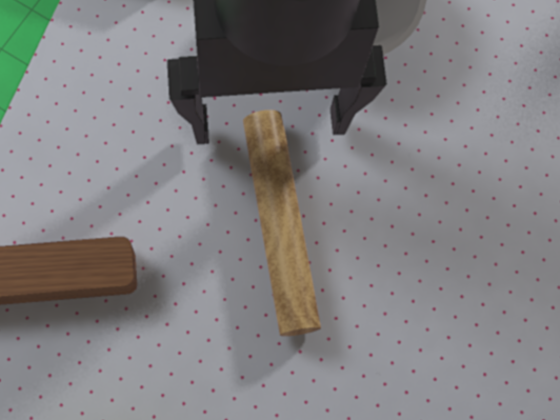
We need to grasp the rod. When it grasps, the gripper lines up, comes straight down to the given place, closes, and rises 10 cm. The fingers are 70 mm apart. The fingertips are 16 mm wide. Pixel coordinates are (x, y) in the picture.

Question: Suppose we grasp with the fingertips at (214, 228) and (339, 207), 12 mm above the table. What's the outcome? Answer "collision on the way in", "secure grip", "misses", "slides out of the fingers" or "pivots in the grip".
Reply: secure grip
